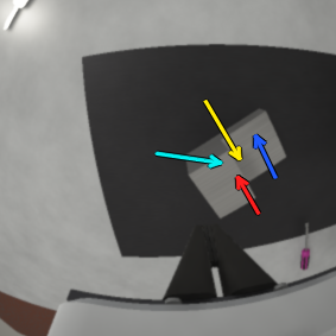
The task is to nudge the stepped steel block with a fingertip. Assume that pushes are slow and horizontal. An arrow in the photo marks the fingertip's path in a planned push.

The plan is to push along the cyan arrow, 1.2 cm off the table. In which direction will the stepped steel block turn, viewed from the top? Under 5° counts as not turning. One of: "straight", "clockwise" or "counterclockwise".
straight
